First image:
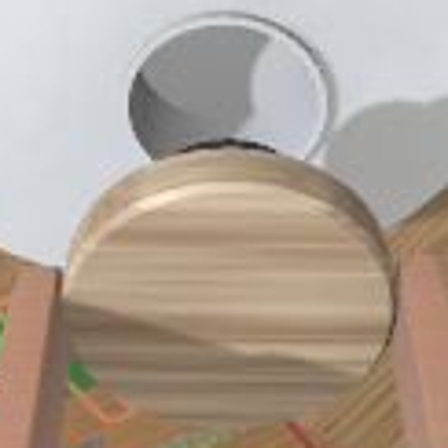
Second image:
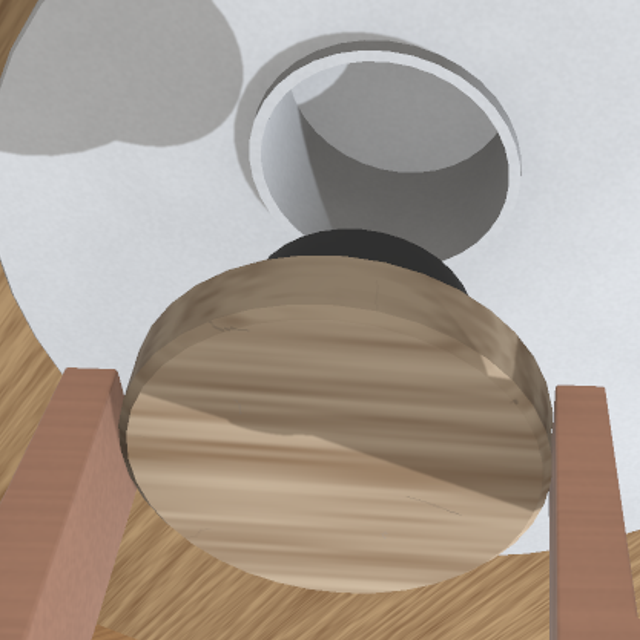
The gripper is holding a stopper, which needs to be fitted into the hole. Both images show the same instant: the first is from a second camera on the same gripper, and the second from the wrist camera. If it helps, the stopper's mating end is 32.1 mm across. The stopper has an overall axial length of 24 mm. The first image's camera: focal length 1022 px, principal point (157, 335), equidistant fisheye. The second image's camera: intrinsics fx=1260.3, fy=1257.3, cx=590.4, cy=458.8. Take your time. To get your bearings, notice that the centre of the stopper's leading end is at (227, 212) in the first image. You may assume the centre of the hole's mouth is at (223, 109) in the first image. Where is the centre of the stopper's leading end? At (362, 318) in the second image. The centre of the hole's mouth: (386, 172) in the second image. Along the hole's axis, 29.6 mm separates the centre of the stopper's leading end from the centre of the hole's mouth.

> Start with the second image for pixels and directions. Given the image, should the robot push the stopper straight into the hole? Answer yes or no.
Yes. It's lined up and straight, so push it straight in.
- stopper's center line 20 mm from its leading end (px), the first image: (229, 301)
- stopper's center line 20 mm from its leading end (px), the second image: (343, 442)
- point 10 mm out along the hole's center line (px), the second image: (379, 217)
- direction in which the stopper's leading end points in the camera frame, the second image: [-0.02, -0.74, 0.67]
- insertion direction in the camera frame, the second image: [-0.02, -0.74, 0.67]
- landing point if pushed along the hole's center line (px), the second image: (385, 171)
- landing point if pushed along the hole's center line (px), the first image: (223, 109)
